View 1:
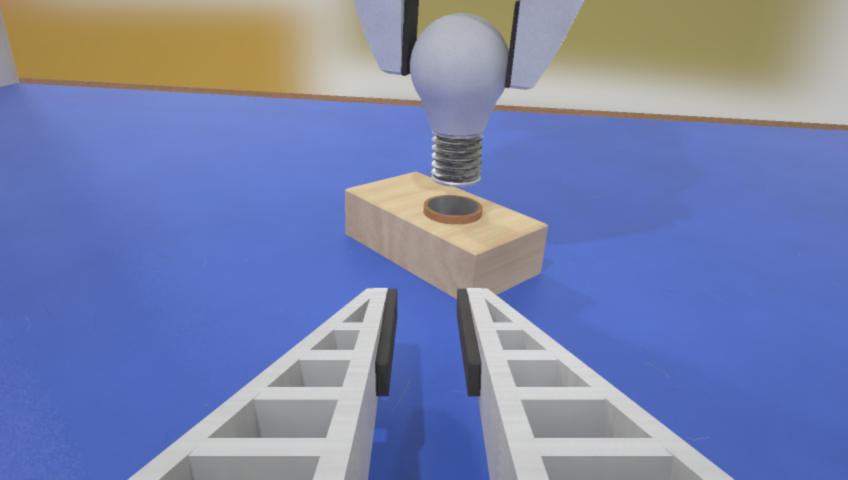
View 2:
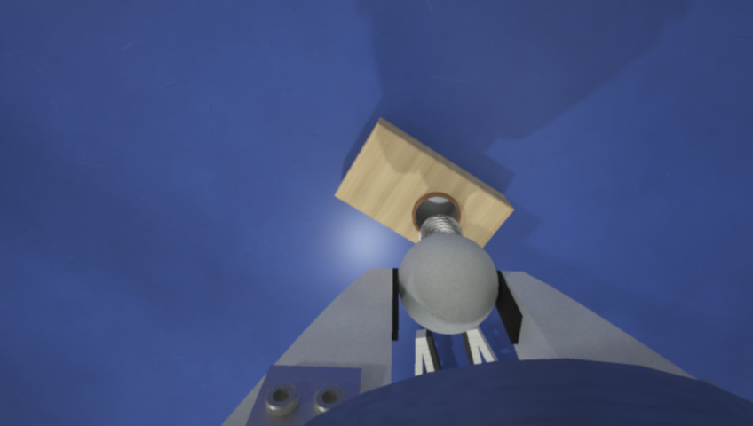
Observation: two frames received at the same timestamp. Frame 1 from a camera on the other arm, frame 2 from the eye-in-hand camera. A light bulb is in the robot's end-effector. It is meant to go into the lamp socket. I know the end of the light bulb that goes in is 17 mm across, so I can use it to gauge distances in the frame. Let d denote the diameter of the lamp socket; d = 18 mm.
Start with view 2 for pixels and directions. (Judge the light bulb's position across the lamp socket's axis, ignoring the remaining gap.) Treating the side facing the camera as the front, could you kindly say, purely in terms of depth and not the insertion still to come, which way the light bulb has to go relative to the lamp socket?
Toward the front

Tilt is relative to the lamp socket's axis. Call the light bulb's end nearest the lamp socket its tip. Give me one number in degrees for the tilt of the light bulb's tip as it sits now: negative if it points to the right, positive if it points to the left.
-2°
